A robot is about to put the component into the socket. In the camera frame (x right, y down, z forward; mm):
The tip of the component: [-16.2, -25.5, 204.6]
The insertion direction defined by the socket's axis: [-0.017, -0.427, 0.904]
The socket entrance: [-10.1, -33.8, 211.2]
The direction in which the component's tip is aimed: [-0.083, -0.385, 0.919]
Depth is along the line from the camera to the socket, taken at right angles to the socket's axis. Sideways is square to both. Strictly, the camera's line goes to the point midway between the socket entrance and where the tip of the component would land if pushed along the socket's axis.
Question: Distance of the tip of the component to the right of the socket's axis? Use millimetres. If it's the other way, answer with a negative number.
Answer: -5.5
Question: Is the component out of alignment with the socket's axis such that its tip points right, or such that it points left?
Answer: Left
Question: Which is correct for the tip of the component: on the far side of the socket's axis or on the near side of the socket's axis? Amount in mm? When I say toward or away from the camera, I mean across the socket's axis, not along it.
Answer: 5.7 mm to the far side
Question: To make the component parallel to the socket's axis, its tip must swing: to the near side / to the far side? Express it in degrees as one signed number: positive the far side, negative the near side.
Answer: -3
